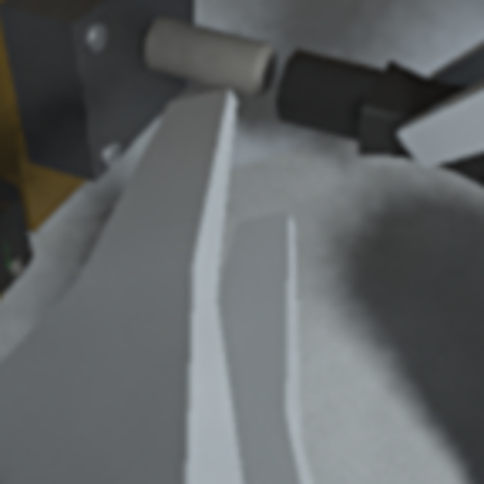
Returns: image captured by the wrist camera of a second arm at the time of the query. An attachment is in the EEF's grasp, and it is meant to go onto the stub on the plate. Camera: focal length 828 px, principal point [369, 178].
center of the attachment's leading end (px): [289, 86]
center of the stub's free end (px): [270, 72]
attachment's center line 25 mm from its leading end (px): [389, 110]
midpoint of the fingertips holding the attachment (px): [423, 120]
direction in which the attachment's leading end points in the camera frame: [-0.95, -0.25, 0.19]
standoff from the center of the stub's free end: 0.0072 m
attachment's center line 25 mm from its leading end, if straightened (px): [389, 112]
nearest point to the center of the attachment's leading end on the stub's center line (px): [297, 79]
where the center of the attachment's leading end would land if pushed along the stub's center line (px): [262, 78]
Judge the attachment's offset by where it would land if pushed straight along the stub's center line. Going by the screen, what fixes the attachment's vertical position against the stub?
Bring it higher
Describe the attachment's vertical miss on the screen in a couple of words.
Too far down
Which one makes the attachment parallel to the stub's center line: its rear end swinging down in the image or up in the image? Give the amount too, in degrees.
down, 1°
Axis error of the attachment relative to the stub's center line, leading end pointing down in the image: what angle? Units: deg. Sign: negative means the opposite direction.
1
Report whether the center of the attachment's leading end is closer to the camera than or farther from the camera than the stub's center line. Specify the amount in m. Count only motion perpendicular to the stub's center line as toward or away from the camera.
Unclear from this view: probably between 0.0130 m closer and 0.0020 m closer. I'd look again from closer, or from another side.
